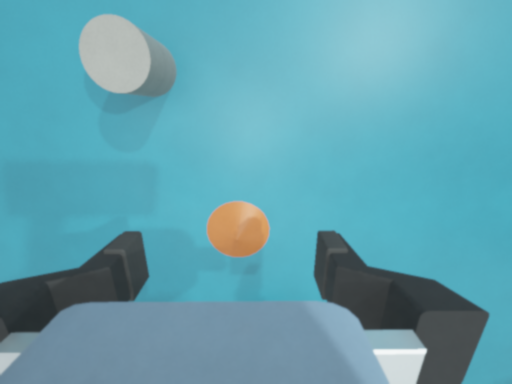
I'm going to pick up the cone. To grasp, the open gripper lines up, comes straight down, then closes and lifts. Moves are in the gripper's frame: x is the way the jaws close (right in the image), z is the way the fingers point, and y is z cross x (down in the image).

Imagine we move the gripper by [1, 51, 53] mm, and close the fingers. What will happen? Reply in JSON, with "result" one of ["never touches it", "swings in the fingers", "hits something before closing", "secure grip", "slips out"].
{"result": "never touches it"}

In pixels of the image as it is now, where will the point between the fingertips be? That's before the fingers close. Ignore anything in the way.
[242, 274]

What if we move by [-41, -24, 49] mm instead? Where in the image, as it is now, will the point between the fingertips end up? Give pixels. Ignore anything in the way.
[165, 171]

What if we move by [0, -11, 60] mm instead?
[238, 185]

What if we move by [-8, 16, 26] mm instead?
[220, 253]
